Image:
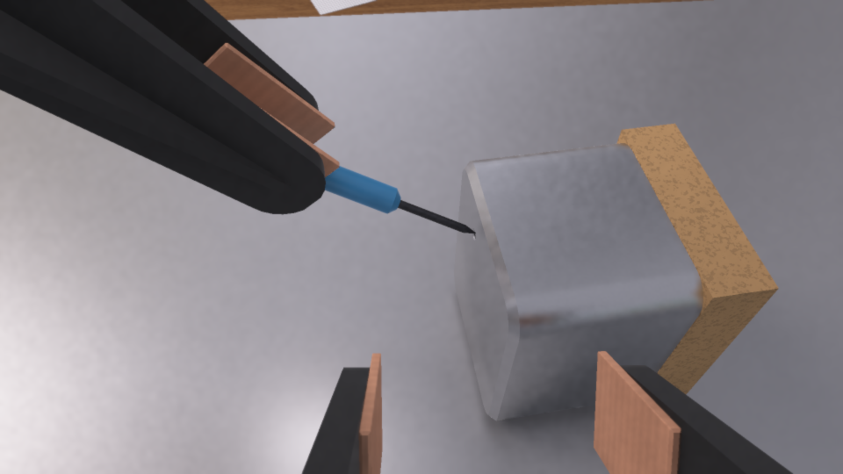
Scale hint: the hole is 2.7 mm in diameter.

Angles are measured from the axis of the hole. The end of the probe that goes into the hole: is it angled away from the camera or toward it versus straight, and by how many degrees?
Away from the camera, 7°
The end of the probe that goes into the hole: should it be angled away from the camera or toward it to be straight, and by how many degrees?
Toward the camera, 7°
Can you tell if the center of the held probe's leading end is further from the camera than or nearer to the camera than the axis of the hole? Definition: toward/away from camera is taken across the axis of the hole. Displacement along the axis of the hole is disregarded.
nearer
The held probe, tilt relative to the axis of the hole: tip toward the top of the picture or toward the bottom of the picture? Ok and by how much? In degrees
27° down
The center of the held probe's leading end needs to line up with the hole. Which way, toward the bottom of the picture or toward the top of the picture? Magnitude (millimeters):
0 mm
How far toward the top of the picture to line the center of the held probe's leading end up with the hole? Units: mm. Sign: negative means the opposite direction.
0
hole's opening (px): (474, 234)
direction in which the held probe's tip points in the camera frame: [0.92, 0.34, 0.19]
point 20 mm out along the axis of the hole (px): (398, 244)
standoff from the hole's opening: 1 mm
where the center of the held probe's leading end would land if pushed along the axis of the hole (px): (477, 232)
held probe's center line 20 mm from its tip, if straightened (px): (397, 243)
